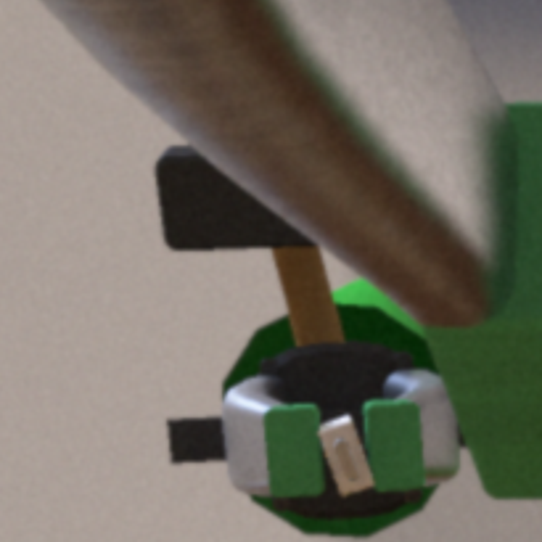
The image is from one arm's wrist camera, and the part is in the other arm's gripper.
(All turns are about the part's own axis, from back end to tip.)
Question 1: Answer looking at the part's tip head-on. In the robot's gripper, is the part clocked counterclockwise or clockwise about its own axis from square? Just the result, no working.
counterclockwise
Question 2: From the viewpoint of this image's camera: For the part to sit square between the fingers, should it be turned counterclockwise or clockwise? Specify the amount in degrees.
clockwise, 16 degrees
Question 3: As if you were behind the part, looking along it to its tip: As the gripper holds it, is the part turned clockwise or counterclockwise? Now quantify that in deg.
clockwise, 16 degrees
